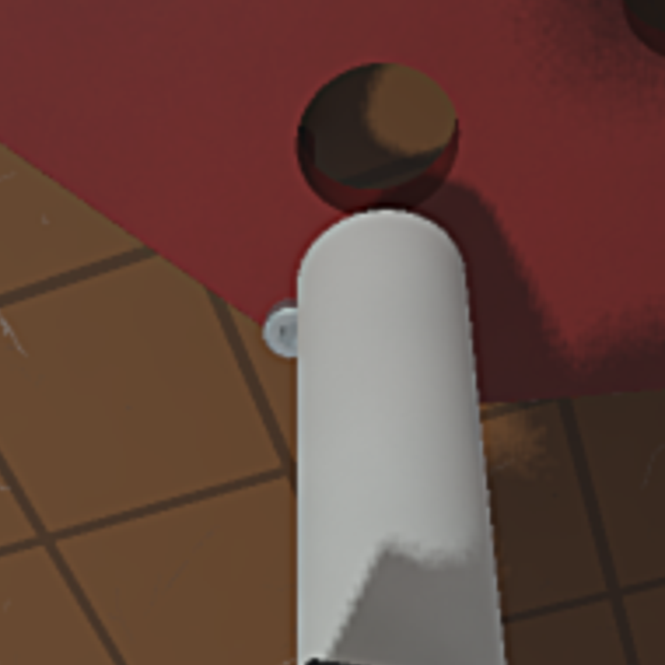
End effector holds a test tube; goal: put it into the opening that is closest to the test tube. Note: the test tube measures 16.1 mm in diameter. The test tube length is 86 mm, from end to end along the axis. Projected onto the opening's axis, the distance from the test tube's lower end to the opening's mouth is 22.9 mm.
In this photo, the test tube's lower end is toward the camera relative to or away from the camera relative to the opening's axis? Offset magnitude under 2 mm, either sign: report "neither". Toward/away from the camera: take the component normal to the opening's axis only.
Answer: neither

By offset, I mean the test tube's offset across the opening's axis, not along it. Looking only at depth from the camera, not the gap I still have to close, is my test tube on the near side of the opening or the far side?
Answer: It's on the far side.

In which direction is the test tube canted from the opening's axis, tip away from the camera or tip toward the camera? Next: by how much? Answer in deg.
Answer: 0 degrees
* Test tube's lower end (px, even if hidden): [380, 281]
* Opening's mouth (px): [377, 143]
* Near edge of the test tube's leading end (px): [377, 212]
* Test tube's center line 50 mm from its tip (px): [399, 653]
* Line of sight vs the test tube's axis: 34 degrees
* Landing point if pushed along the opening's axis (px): [375, 153]
